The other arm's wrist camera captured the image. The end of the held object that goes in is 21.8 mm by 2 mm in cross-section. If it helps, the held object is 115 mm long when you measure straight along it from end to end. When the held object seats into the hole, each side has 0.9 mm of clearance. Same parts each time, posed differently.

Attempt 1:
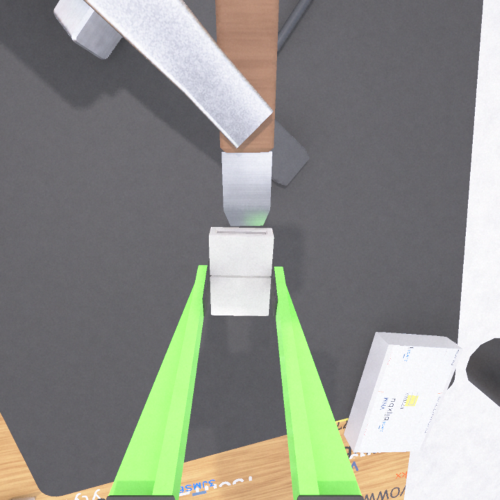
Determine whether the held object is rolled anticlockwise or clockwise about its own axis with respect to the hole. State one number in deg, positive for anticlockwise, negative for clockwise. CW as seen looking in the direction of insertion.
3

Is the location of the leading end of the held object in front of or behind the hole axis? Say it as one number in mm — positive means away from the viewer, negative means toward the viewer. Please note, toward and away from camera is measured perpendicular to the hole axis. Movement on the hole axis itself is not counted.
0

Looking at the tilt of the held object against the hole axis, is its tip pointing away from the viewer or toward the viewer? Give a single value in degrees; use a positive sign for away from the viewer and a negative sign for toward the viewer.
-1
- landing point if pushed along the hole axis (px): (246,231)
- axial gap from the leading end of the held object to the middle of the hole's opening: 3 mm

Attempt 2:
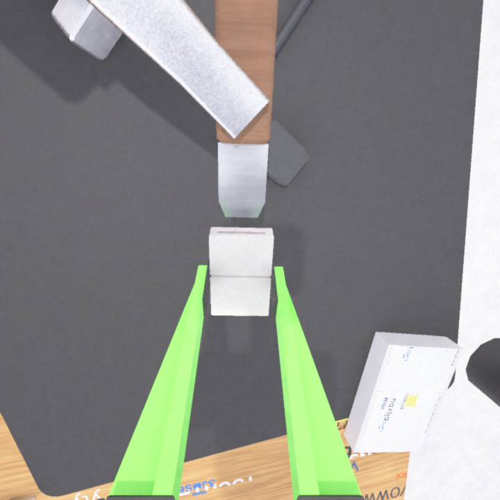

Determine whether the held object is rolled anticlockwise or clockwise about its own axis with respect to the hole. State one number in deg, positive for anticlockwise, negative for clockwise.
0

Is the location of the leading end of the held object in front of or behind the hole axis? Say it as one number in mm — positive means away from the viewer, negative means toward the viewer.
3

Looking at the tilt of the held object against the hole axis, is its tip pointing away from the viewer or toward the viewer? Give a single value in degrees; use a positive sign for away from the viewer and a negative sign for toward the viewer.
0
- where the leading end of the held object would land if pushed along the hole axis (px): (241,229)
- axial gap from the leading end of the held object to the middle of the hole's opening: 6 mm
